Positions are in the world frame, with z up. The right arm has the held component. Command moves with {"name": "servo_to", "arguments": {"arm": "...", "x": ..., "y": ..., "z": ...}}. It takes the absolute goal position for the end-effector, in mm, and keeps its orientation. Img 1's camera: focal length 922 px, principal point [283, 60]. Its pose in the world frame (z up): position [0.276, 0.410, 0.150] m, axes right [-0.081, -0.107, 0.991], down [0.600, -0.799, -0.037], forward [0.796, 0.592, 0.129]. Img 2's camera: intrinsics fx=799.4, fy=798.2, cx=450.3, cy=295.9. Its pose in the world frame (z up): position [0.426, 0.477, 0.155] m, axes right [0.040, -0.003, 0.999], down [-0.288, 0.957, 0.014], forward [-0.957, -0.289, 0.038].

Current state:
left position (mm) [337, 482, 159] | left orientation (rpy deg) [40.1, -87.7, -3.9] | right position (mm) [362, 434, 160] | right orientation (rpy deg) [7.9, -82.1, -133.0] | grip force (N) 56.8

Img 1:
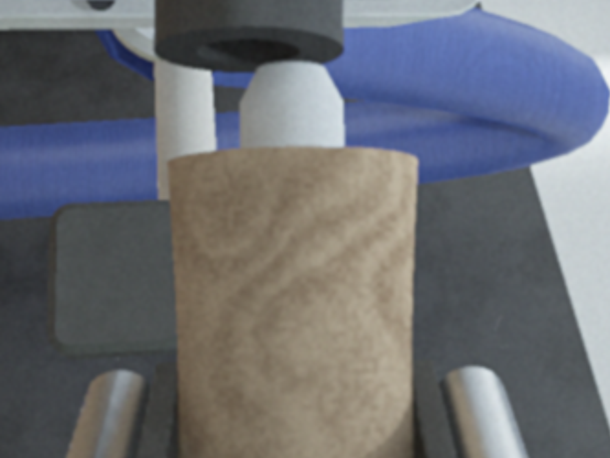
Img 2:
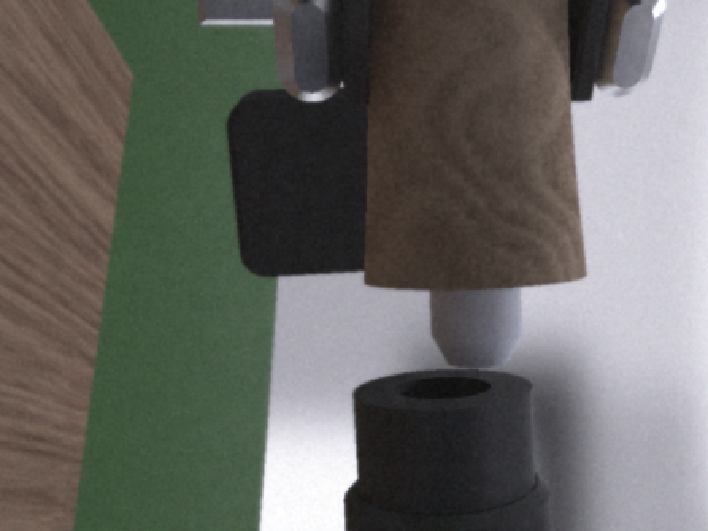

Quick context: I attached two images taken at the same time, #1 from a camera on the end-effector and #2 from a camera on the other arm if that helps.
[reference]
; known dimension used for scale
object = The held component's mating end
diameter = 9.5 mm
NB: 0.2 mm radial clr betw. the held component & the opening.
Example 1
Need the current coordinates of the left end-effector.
[337, 482, 159]
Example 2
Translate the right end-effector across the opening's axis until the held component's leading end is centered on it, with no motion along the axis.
{"name": "servo_to", "arguments": {"arm": "right", "x": 364, "y": 435, "z": 156}}
